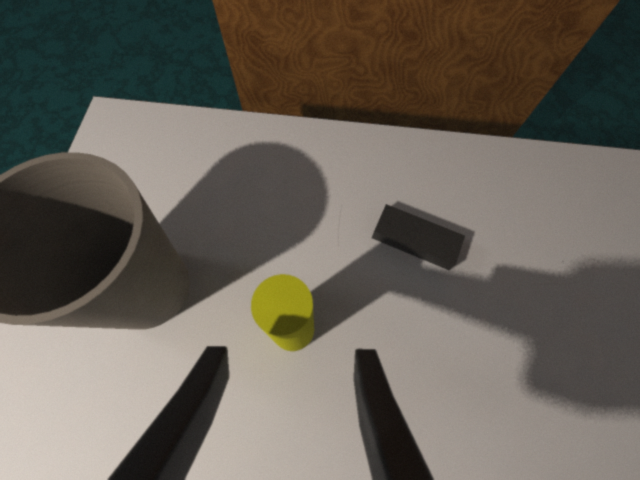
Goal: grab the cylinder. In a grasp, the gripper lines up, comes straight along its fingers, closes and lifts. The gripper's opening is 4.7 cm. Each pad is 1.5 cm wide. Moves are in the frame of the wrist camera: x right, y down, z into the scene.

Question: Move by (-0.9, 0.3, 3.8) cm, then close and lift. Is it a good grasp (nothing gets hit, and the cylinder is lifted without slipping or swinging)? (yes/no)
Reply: no
